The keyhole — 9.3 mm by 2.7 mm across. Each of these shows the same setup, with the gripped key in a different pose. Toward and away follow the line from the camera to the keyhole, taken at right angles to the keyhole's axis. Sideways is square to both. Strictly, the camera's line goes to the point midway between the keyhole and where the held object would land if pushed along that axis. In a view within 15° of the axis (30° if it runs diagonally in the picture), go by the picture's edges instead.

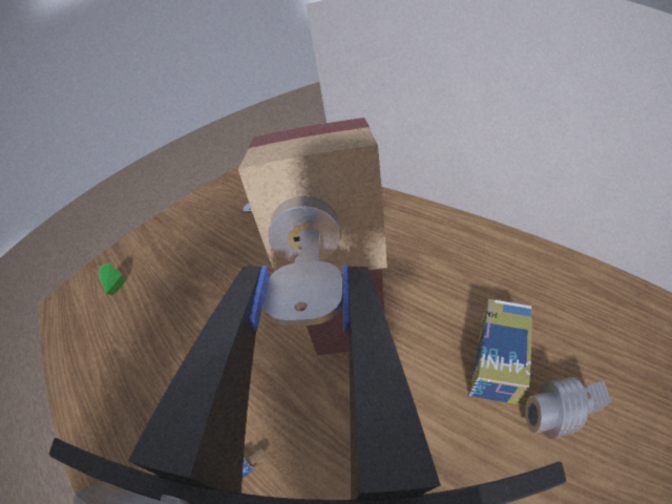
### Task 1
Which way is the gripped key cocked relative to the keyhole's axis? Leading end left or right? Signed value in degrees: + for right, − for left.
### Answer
3
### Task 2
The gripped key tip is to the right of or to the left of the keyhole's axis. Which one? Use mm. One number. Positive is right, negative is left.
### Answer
2.4
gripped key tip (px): (310, 230)
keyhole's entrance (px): (304, 237)
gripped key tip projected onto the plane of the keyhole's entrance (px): (310, 226)
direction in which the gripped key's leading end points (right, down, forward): [0.00, -0.64, 0.77]
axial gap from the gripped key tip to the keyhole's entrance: 2.4 mm

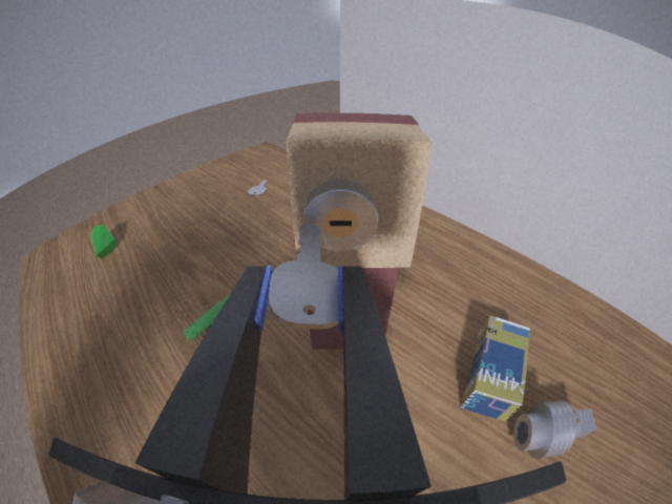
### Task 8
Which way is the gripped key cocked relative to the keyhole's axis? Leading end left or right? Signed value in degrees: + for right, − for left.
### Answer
-4
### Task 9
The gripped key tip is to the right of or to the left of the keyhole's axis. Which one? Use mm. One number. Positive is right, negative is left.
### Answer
-13.1
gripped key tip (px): (308, 224)
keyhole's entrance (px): (340, 223)
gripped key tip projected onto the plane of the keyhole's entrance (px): (308, 221)
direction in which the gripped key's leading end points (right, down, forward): [-0.06, -0.71, 0.70]
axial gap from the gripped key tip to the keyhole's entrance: 2.1 mm

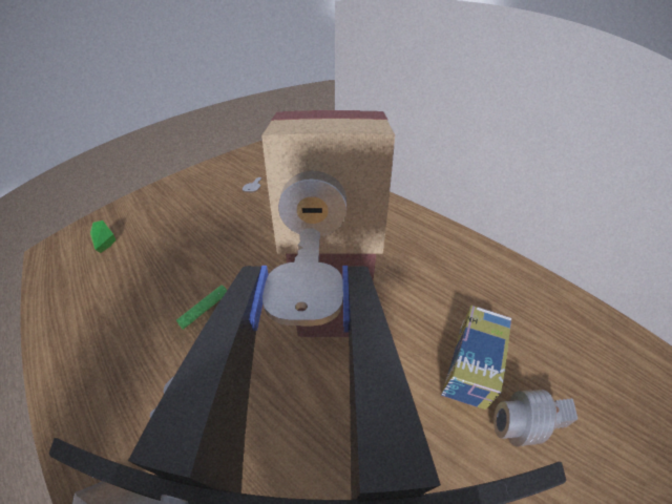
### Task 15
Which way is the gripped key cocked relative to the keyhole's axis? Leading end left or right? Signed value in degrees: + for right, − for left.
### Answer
0
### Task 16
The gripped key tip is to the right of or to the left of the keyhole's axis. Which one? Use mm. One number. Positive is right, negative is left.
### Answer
0.0
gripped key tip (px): (310, 230)
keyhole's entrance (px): (312, 210)
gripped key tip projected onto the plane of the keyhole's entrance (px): (312, 210)
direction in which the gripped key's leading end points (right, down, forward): [0.00, -0.64, 0.77]
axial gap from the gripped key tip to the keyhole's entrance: 15.3 mm

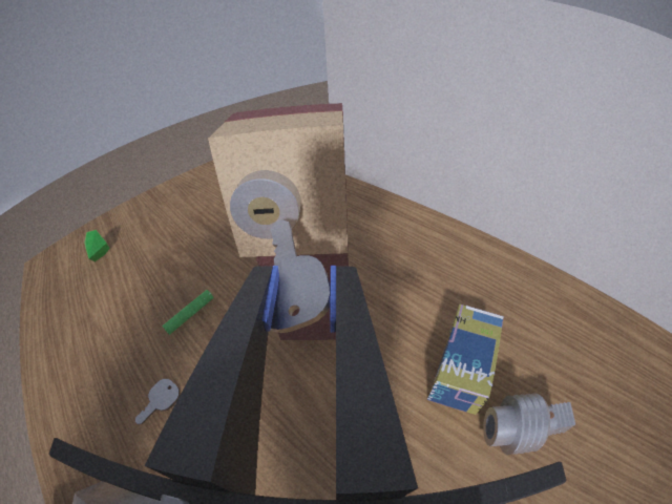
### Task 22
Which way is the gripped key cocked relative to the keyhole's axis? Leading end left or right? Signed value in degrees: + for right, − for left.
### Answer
-17
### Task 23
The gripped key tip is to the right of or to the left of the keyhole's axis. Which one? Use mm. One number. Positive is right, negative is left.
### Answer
7.7
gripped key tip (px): (279, 222)
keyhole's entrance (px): (263, 211)
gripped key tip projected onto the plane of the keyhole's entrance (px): (282, 209)
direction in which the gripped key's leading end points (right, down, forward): [-0.24, -0.74, 0.63]
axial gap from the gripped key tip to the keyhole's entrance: 9.9 mm

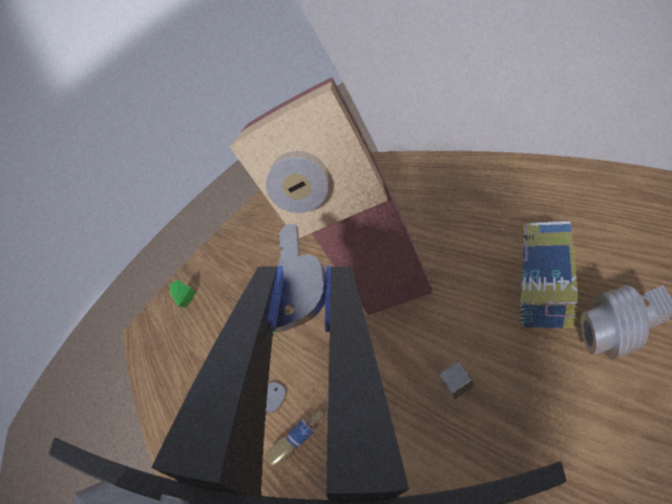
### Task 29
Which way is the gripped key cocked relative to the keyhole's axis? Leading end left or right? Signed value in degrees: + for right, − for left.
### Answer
-9
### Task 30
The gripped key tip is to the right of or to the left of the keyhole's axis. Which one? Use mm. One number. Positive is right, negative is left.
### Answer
0.0
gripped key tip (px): (288, 225)
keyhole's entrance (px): (296, 187)
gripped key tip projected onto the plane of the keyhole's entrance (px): (296, 189)
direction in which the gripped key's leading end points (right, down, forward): [-0.13, -0.70, 0.70]
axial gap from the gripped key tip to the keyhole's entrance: 31.6 mm

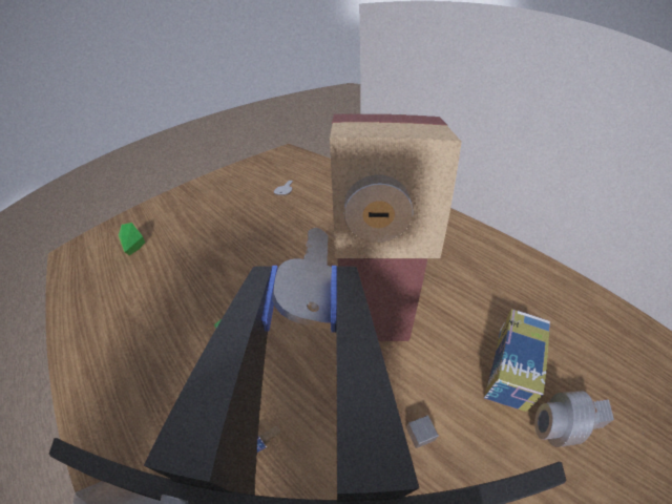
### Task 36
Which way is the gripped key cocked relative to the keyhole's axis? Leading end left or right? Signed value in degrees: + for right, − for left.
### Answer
-3
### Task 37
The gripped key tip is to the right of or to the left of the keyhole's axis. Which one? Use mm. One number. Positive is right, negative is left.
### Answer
-26.3
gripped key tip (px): (317, 230)
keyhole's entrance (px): (378, 214)
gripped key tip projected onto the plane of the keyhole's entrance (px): (320, 212)
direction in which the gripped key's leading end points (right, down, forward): [0.00, -0.64, 0.77]
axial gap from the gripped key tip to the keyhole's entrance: 13.9 mm

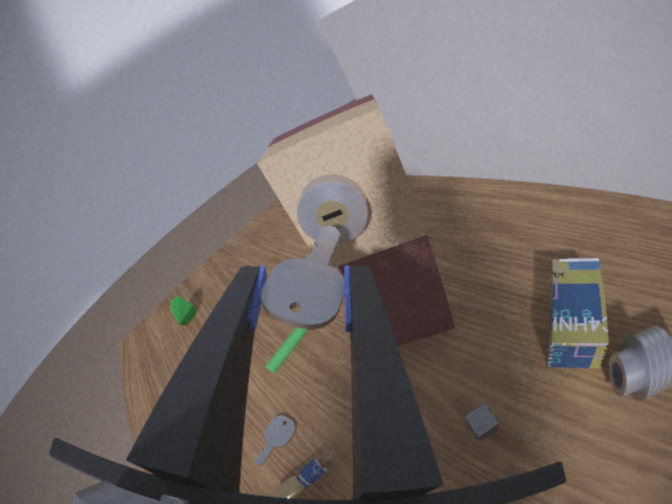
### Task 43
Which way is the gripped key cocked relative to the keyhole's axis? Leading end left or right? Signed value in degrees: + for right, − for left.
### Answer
13
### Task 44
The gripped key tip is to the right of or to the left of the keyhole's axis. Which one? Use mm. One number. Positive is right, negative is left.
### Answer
0.2
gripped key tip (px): (331, 228)
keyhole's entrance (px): (332, 215)
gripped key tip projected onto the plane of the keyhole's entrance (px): (332, 215)
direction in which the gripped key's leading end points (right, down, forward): [0.26, -0.66, 0.71]
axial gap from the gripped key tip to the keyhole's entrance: 10.5 mm

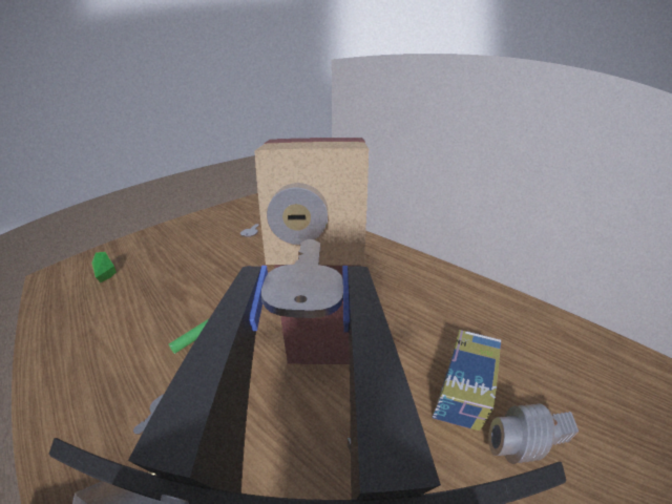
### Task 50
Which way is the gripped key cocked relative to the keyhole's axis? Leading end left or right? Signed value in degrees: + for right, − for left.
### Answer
0
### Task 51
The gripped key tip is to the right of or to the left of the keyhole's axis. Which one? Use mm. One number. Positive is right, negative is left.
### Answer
8.8
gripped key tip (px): (310, 241)
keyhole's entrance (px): (296, 217)
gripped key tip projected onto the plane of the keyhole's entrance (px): (314, 216)
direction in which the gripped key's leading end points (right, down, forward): [0.00, -0.47, 0.88]
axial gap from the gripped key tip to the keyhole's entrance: 28.4 mm
